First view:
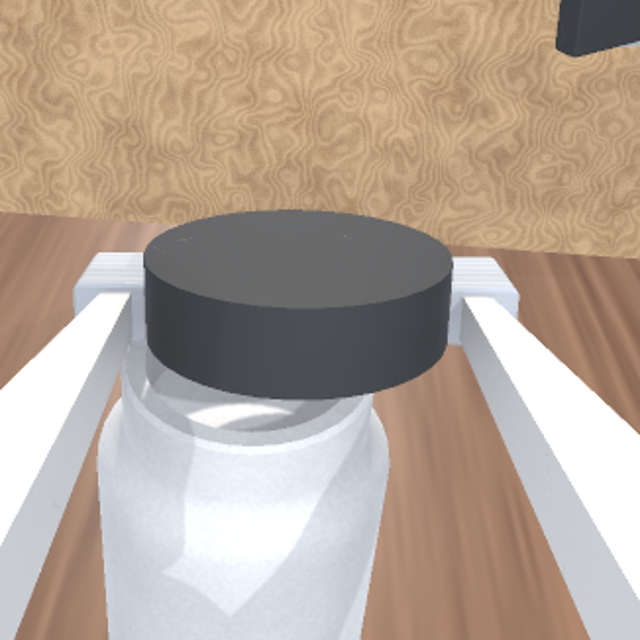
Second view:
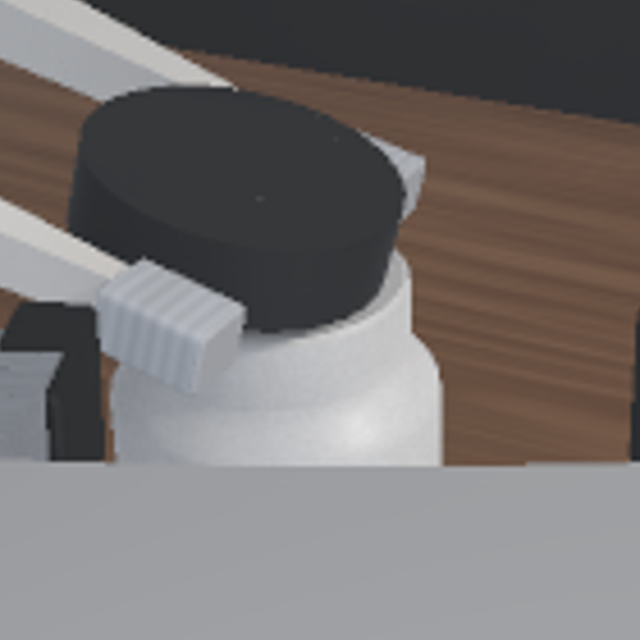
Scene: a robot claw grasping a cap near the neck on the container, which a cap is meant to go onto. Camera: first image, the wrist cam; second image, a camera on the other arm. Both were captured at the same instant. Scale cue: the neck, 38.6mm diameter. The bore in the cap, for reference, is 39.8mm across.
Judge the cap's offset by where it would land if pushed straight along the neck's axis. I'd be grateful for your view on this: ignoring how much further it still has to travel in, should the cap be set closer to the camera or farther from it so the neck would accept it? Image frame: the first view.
farther
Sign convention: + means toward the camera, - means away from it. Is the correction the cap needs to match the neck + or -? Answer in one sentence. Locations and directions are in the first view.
The correction is -.
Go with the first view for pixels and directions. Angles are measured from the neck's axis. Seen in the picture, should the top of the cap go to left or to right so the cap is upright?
right
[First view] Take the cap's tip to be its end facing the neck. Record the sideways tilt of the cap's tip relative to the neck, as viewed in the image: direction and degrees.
Right, 3°
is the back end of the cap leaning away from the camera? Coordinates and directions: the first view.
yes
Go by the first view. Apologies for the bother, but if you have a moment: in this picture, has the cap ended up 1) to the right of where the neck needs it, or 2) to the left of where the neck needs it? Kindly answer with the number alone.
1
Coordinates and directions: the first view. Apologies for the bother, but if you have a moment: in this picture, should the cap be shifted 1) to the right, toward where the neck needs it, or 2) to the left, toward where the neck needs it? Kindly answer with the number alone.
2
